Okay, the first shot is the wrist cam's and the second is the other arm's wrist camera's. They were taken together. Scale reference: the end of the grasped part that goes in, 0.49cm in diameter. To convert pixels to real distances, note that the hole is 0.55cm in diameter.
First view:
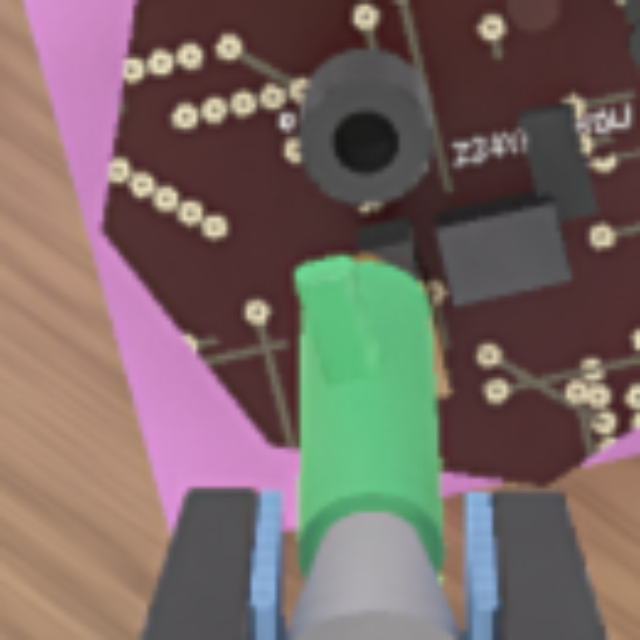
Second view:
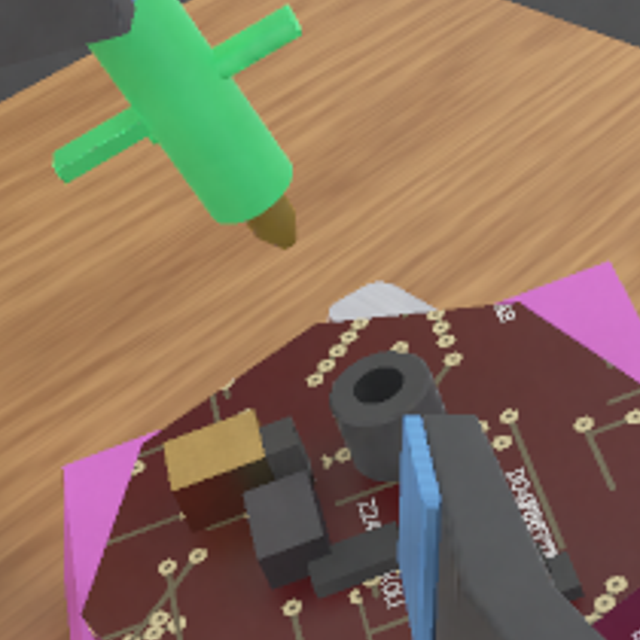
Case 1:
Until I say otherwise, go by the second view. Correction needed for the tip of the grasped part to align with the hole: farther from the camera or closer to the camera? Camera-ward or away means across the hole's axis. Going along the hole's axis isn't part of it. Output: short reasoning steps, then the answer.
The second view: tip at (288, 242), hole at (378, 385)
The first view: tip at (365, 264), hole at (365, 142)
Let g be the gap along the axis, d the offset away from the second view's camera, and s the offset to the right in the second view
s ≈ -2.8 mm
In the second view it looks 16.4 mm out along the axis: 0.77 g + 0.63 d = 16.4
In the first view it looks 0.1 mm across the axis (right is positive): -0.95 d - 0.3 s = 0.1
Solving: g = 20.7 mm, d = 0.8 mm
Answer: closer
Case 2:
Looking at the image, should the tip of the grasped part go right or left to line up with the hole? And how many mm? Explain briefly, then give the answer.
Tip at (288, 242), hole at (378, 385)
Gap along the axis ≈ 20.6 mm
Pushed straight in, it lands at (351, 391)
Its miss has a component of 26.9 px left
Scale that way ≈ 9.55 px/mm
Offset = 26.9 / 9.55 = 2.8 mm
Answer: right, 2.8 mm
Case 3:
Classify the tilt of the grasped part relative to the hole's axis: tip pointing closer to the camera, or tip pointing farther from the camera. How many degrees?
closer, 2°
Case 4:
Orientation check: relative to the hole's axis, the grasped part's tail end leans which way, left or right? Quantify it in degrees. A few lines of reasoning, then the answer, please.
Tip at (288, 242)
20 mm back along its center line: (186, 98)
If it were straight, that would be at (221, 84)
The difference has a component of 38.2 px left
At about 10.39 px/mm, that's 38.2 / 10.39 = 3.7 mm
Its tail end leans asin(3.7 / 20) = 11° that way, so its tip points right
Answer: left, 11°
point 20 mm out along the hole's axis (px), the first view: (364, 225)
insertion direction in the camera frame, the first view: [0.00, -0.25, 0.97]
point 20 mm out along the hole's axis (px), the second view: (318, 240)
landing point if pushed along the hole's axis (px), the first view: (366, 176)
